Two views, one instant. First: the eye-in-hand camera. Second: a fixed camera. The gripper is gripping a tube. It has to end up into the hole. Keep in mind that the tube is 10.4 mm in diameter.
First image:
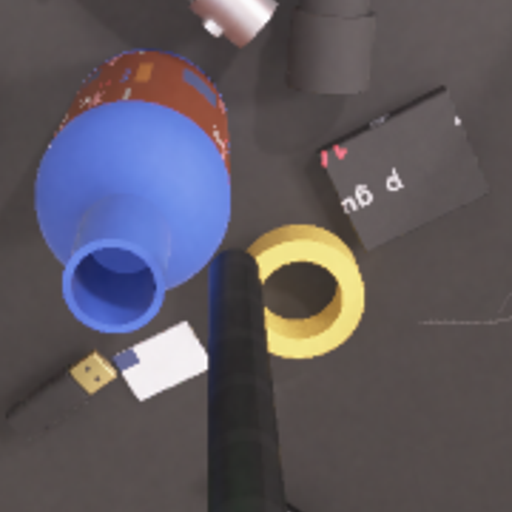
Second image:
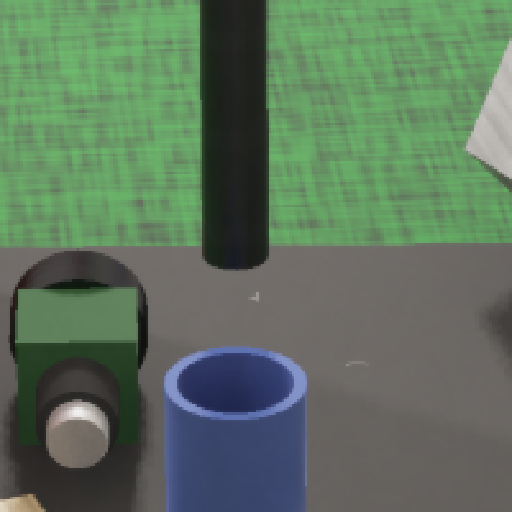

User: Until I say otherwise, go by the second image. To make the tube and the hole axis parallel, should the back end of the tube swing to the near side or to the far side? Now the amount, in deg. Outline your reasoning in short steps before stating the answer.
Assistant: If it were straight, the tube would be seen about 61° from end-on
It's seen about 61° from end-on
Its back end leans 61 - 61 = 0°
Answer: 0°
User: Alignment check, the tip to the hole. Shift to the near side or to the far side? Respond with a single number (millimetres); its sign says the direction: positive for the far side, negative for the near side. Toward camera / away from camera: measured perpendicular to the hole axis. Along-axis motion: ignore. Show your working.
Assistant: The second image: tip at (235, 254), hole at (235, 382)
The first image: tip at (234, 272), hole at (113, 287)
Let g be the gap along the axis, d the offset away from the second image's camera, and s the offset to the right in the second image
s ≈ 0.1 mm
In the second image it looks 20.1 mm out along the axis: 0.86 g + 0.51 d = 20.1
In the first image it looks 23.1 mm across the axis (right is positive): 0.88 d + 0.48 s = 23.1
Solving: g = 7.8 mm, d = 26.2 mm
Answer: -26.2
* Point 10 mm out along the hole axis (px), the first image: (109, 306)
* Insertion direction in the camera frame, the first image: [0.01, -0.45, 0.90]
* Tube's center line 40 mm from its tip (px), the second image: (233, 23)
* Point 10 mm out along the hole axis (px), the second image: (235, 325)
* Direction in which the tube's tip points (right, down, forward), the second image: [-0.02, 0.86, 0.51]
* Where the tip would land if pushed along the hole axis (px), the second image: (235, 297)
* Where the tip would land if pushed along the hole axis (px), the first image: (233, 258)
